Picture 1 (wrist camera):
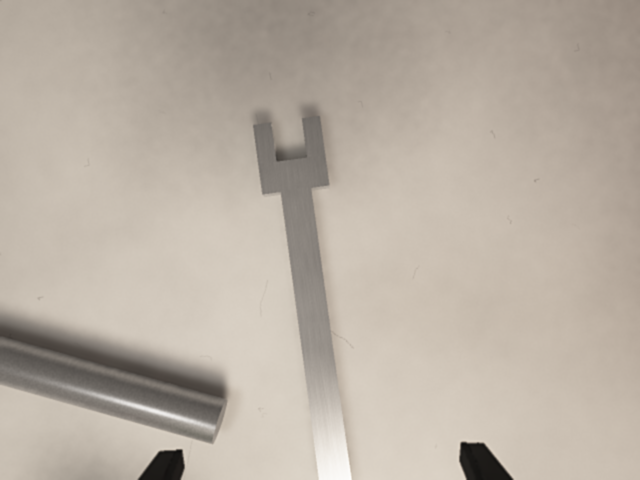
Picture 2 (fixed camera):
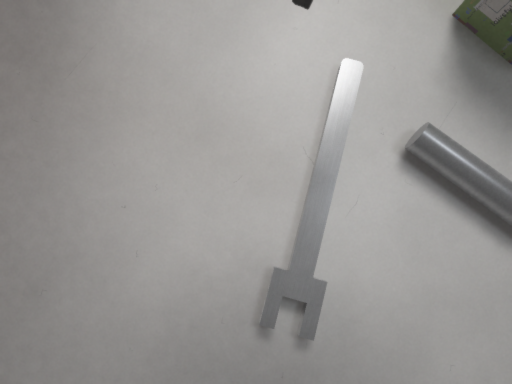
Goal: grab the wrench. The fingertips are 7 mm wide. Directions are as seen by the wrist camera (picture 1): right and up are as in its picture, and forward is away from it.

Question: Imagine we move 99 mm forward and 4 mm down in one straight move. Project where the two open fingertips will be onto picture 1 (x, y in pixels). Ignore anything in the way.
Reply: (241, 373) and (400, 369)

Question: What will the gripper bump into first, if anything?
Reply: Nothing
